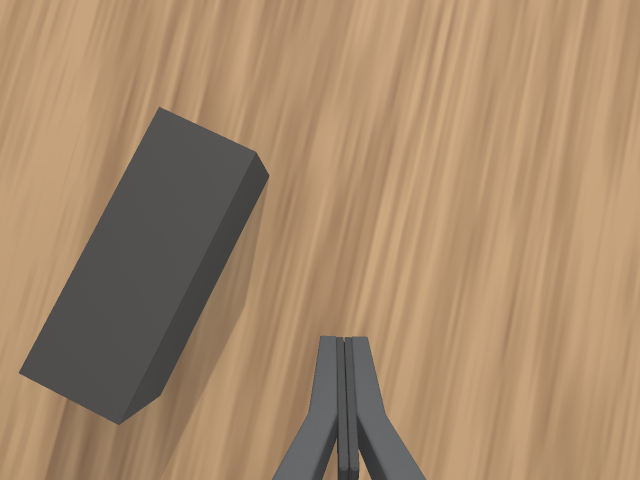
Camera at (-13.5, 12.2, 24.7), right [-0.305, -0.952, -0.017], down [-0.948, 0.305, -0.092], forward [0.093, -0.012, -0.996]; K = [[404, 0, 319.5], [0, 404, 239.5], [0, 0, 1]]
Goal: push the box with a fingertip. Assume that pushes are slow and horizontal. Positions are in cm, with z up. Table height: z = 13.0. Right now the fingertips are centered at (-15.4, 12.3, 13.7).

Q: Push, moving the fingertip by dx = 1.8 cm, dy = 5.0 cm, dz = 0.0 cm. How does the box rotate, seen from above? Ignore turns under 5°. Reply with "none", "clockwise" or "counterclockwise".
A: clockwise

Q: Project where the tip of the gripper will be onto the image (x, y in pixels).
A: (147, 341)

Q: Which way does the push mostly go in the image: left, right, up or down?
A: left

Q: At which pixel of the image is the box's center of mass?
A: (159, 262)

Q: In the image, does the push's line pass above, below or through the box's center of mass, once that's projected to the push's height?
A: Below it
